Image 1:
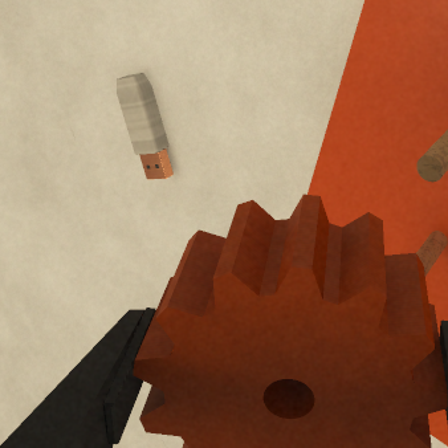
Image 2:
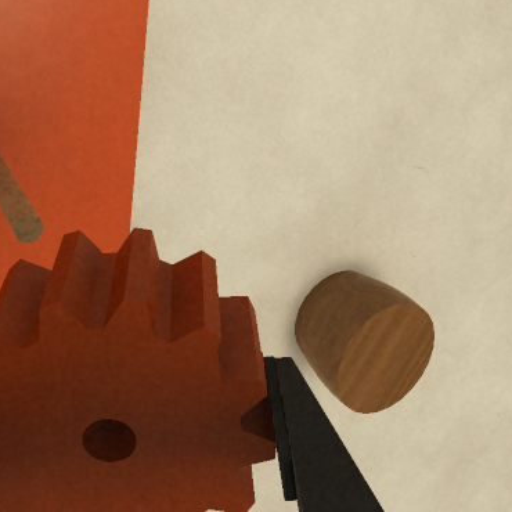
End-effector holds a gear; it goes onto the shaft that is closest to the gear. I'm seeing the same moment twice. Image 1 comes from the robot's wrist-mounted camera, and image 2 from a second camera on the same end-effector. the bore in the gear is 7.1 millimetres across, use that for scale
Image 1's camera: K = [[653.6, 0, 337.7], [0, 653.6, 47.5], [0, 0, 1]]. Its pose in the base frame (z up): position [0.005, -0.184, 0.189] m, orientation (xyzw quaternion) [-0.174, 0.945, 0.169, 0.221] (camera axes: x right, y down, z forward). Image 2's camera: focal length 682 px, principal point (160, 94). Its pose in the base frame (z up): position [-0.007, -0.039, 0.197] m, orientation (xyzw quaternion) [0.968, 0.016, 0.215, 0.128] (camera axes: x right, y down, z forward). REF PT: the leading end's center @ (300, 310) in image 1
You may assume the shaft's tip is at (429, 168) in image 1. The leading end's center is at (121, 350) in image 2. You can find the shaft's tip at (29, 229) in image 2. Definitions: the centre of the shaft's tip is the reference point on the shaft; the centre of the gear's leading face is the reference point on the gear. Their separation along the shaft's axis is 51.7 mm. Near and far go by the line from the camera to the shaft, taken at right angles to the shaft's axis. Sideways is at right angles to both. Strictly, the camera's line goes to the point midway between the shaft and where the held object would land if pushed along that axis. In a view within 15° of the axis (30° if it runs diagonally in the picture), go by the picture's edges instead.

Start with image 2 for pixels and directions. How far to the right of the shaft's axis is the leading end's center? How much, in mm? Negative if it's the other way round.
3.1
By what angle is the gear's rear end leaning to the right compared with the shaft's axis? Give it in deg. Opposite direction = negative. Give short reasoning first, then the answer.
Leading end at (121, 350)
10 mm back along its center line: (114, 399)
If it were straight, that would be at (147, 392)
The difference has a component of 31.4 px to the left
At about 7.42 px/mm, that's 31.4 / 7.42 = 4.2 mm
Its rear end leans asin(4.2 / 10) = 25° that way, so its leading end points to the right
Answer: -25
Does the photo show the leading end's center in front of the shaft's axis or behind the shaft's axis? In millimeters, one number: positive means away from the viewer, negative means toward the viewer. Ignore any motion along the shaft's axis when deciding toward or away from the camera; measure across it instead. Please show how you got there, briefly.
Image 2: leading end at (121, 350), shaft at (29, 229)
Image 1: leading end at (300, 310), shaft at (429, 168)
Let g be the gap along the axis, d the offset away from image 2's camera, and s the offset to the right in image 2
s ≈ 3.1 mm
In image 2 it looks 23.1 mm out along the axis: 0.49 g + 0.87 d - 0.02 s = 23.1
In image 1 it looks 31.0 mm out along the axis: 0.54 g - 0.58 d + 0.62 s = 31.0
Solving: g = 51.4 mm, d = -2.3 mm
Answer: -2.3
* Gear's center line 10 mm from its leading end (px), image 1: (294, 358)
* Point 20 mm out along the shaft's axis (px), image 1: (393, 208)
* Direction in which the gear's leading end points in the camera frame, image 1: [0.04, -0.32, 0.95]
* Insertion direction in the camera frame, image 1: [0.48, -0.24, 0.85]
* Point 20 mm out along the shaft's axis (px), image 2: (54, 273)
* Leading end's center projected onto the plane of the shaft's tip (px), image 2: (36, 213)
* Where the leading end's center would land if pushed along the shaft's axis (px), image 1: (419, 179)
